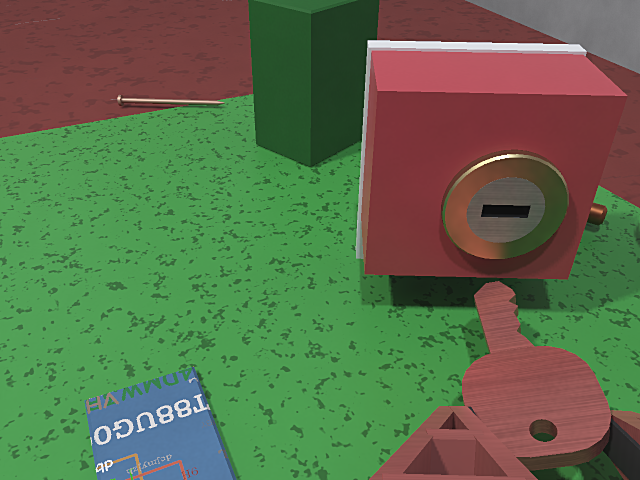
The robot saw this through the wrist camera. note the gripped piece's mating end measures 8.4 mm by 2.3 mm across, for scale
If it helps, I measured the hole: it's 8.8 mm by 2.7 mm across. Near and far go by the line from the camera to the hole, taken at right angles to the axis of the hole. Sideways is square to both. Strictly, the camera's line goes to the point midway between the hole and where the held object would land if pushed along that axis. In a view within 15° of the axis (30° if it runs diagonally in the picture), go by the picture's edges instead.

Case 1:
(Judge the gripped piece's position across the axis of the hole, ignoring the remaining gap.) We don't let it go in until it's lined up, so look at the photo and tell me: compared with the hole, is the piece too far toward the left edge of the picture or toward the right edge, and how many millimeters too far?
Toward the left edge, 7.2 mm
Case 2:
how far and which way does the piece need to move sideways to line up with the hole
7.2 mm right
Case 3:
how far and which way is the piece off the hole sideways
7.2 mm left
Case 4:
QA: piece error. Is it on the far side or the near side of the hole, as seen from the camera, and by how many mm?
Far side, 15.0 mm
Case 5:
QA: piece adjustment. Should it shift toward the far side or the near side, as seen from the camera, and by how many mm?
Near side, 15.0 mm
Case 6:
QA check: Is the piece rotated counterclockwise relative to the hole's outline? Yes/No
Yes
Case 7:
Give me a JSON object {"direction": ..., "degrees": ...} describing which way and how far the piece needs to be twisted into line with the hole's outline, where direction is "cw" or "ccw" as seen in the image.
{"direction": "cw", "degrees": 14.5}
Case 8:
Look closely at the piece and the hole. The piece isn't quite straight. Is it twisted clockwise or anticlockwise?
anticlockwise
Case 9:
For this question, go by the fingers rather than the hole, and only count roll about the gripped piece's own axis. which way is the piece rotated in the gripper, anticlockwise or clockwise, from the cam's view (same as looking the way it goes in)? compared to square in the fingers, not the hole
anticlockwise
